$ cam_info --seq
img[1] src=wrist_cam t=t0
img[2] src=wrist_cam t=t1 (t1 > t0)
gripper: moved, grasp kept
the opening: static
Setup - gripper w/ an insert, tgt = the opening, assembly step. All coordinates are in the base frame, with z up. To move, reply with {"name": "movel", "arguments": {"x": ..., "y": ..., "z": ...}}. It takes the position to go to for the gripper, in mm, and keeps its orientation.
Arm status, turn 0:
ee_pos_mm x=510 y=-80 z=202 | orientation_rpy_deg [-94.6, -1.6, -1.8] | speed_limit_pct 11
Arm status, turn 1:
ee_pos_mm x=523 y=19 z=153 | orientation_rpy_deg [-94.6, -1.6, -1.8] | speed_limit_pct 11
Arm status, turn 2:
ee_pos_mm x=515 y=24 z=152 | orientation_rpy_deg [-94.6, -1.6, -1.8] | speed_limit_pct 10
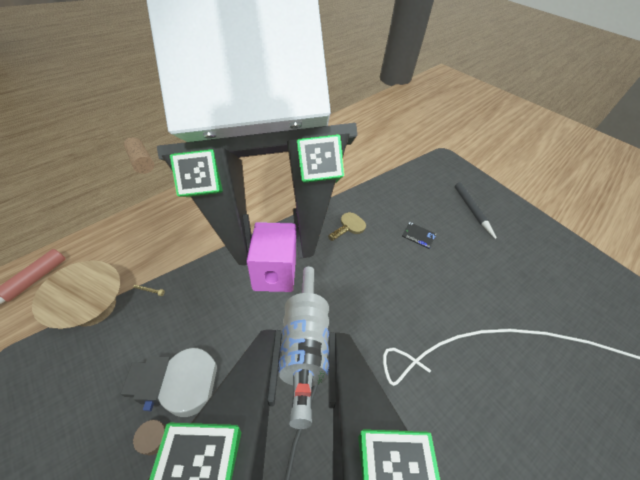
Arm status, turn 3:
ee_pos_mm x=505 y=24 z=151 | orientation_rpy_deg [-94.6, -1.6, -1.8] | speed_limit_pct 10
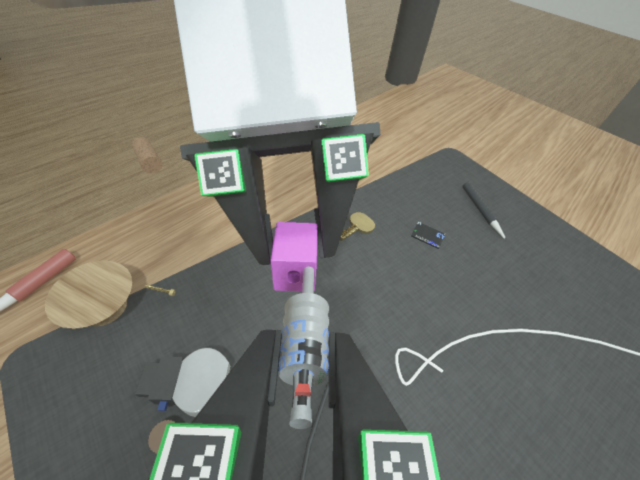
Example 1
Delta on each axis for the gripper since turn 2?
x=-10 y=0 z=-1
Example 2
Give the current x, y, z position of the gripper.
x=505 y=24 z=151
